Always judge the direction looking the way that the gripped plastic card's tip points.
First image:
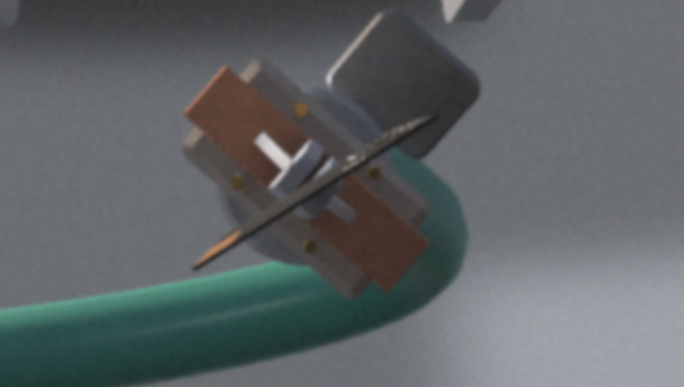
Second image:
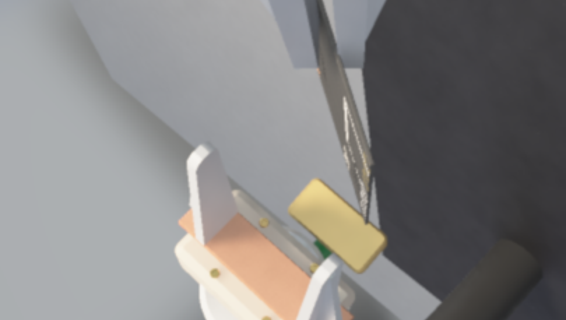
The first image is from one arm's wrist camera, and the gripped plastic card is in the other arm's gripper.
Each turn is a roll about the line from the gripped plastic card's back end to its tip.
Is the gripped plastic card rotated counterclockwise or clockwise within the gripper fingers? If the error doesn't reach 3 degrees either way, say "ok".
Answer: counterclockwise
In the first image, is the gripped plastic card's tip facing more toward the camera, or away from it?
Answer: toward
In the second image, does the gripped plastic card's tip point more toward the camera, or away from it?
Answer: away
